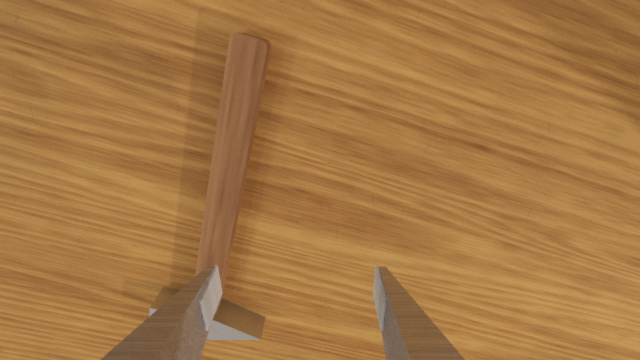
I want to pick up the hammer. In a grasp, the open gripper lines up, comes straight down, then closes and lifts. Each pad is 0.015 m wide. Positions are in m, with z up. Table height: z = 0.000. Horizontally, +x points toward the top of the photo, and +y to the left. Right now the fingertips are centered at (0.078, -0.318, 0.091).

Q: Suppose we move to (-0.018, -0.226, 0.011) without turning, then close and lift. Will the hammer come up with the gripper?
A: Yes.

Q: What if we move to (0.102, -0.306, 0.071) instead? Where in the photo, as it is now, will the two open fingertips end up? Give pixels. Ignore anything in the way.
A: (200, 206) and (344, 207)

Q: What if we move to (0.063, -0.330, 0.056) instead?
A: (263, 256) and (383, 256)

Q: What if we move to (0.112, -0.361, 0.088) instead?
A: (320, 204) and (489, 204)

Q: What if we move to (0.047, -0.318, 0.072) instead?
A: (238, 300) and (364, 300)

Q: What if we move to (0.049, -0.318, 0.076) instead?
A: (236, 302) and (365, 302)

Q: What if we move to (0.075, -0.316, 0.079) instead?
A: (223, 265) and (364, 265)

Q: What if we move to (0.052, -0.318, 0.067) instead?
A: (239, 286) and (363, 286)
